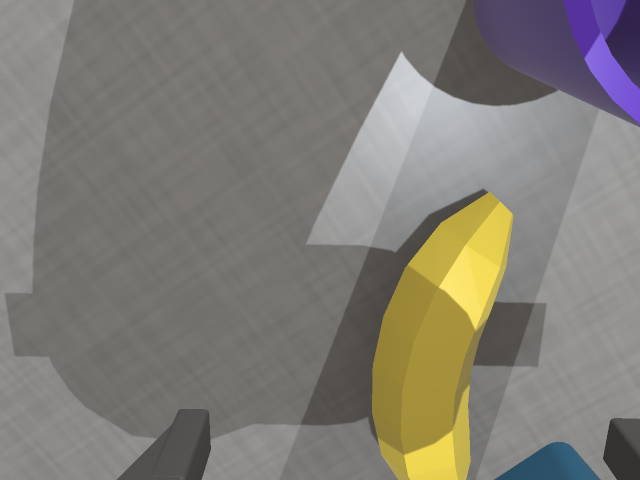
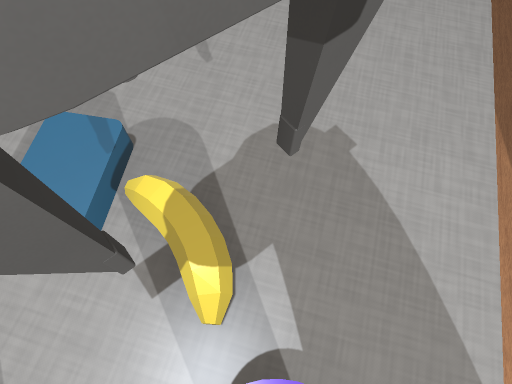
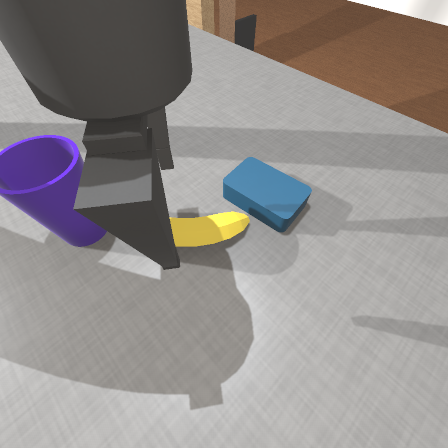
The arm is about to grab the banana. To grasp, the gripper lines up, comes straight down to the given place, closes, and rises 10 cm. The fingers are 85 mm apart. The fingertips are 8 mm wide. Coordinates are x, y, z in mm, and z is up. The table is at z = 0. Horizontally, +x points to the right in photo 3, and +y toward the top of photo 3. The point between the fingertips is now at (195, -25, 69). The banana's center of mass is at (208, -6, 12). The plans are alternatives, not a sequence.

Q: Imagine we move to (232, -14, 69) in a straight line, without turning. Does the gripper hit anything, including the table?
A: No

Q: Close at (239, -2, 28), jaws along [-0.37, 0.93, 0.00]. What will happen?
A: The fingers miss it, and close on air.

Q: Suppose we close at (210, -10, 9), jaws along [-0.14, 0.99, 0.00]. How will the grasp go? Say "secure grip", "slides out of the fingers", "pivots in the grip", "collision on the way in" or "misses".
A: secure grip

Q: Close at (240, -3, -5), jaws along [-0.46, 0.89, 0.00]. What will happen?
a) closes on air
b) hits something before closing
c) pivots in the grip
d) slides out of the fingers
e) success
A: b

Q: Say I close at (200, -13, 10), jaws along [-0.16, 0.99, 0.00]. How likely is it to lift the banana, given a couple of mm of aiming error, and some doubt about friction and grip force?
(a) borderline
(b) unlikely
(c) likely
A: c

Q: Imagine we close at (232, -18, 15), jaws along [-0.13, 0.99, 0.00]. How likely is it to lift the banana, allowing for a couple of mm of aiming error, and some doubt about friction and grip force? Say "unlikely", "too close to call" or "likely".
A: too close to call
